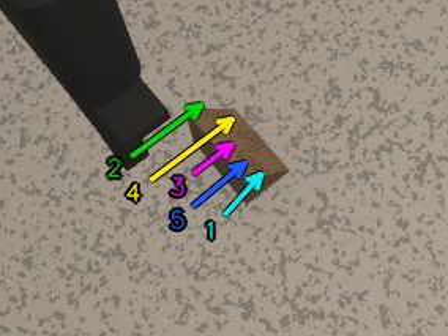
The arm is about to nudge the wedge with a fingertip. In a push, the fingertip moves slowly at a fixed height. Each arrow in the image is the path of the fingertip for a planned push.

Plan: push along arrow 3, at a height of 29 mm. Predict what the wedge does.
It slides along with almost no turn.
